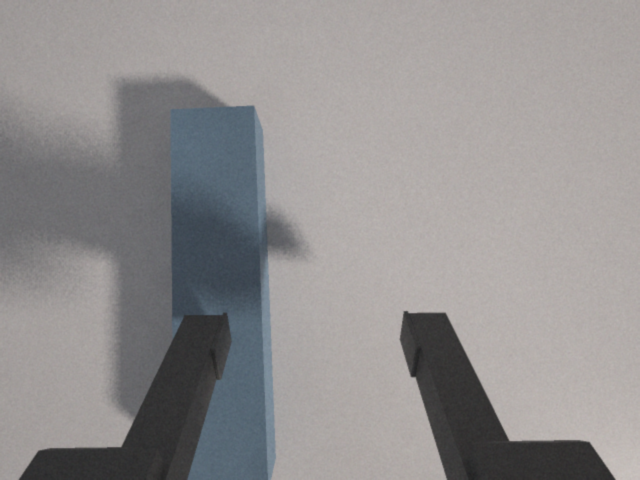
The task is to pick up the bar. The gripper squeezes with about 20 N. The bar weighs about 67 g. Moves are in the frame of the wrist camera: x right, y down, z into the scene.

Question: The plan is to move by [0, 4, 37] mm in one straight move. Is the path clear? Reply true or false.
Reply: false
